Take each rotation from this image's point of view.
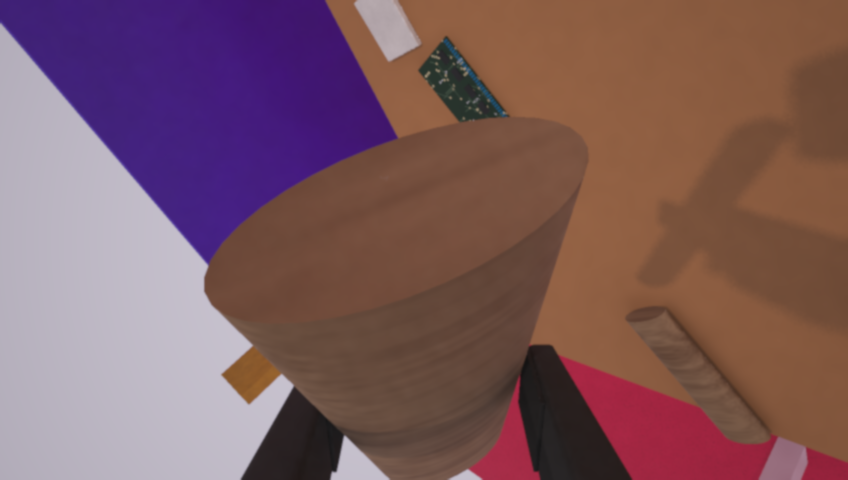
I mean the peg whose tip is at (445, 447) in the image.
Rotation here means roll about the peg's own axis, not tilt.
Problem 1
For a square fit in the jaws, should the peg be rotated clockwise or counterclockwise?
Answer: clockwise
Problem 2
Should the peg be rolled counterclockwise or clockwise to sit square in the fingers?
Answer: clockwise
